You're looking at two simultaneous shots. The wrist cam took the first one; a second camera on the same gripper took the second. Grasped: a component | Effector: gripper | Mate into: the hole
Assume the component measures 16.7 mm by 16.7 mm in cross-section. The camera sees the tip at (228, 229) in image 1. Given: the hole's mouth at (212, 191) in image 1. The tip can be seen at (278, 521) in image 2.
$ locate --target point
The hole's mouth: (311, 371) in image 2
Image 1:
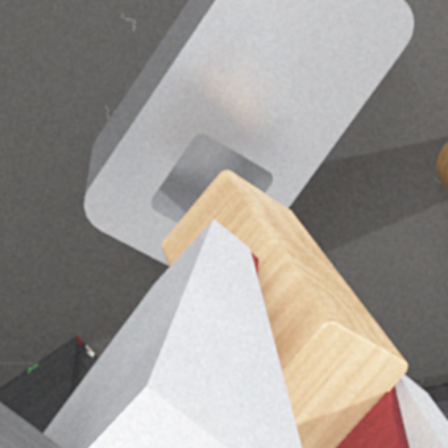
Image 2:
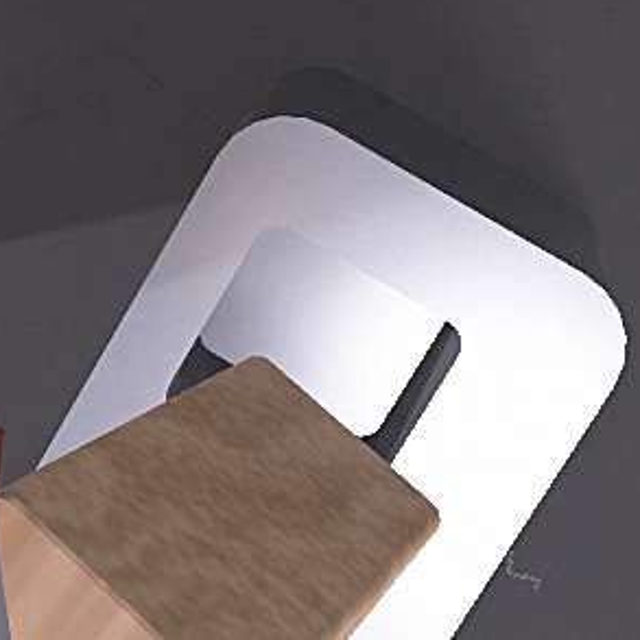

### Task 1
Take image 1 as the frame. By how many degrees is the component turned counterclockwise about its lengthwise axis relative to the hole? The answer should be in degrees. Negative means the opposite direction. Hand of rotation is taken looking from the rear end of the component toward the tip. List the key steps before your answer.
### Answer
Across its tip, its midline runs from (195, 267) to (260, 190)
Matched to the hole, that would run from (200, 269) to (256, 188)
So it's rolled about 6° clockwise
=> -6
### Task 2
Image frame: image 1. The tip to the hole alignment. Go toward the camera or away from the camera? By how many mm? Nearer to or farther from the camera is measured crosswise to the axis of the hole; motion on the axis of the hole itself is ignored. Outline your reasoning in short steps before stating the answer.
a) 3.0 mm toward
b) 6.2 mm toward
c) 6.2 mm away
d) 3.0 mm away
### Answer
Image 1: tip at (228, 229), hole at (212, 191)
Image 2: tip at (278, 521), hole at (311, 371)
Let g be the gap along the axis, d the offset away from image 1's camera, and s the offset to the right in image 1
s ≈ 1.2 mm
In image 1 it looks 6.7 mm out along the axis: 0.41 g + 0.91 d - 0.01 s = 6.7
In image 2 it looks 10.2 mm out along the axis: 0.31 g - 0.81 d + 0.49 s = 10.2
Solving: g = 23.1 mm, d = -3.0 mm
=> d
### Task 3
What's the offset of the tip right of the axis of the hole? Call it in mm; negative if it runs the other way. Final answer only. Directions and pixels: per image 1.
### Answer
1.2
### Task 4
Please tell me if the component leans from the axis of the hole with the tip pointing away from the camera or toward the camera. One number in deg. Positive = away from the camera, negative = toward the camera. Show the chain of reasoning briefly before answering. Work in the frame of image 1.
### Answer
Tip at (228, 229)
30 mm back along its center line: (301, 349)
If it were straight, that would be at (253, 335)
The difference has a component of 30.2 px away from the camera
At about 6.52 px/mm, that's 30.2 / 6.52 = 4.6 mm
Its rear end leans asin(4.6 / 30) = 9° that way, so its tip points toward the camera
=> -9
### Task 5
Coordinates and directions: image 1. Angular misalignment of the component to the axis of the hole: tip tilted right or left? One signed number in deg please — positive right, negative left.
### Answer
-11
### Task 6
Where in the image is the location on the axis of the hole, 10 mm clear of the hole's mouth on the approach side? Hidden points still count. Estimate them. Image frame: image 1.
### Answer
(217, 213)
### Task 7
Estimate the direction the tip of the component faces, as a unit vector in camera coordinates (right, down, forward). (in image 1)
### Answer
[-0.39, -0.40, 0.83]
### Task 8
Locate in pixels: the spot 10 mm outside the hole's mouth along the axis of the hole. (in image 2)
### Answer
(300, 411)
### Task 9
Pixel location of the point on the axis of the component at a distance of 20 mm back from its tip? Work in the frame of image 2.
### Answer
(166, 609)
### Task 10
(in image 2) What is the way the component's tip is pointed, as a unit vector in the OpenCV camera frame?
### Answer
[0.40, -0.03, 0.92]
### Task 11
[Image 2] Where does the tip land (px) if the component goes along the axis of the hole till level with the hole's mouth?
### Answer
(308, 412)
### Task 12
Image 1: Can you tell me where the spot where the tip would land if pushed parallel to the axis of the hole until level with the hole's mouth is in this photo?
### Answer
(215, 175)
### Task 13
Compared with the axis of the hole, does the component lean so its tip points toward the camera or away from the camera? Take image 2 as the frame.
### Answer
away
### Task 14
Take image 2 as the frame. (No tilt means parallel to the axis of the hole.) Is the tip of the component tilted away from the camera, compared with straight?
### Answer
Yes
